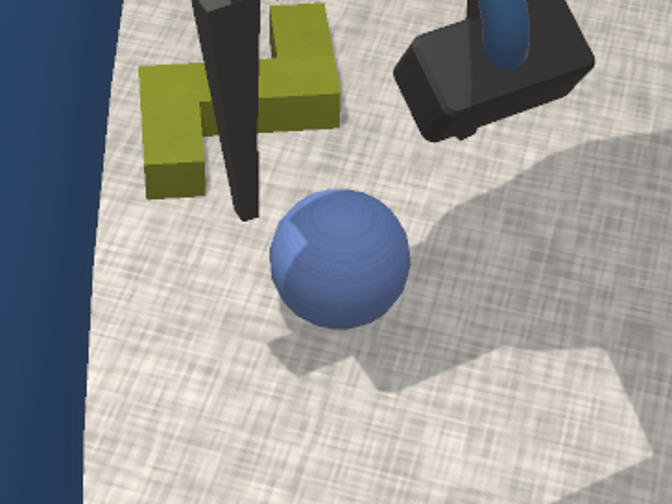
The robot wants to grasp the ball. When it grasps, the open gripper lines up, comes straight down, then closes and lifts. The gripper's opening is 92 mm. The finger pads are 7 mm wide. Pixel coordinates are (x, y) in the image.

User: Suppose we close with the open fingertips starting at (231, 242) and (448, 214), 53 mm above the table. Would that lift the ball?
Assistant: No.
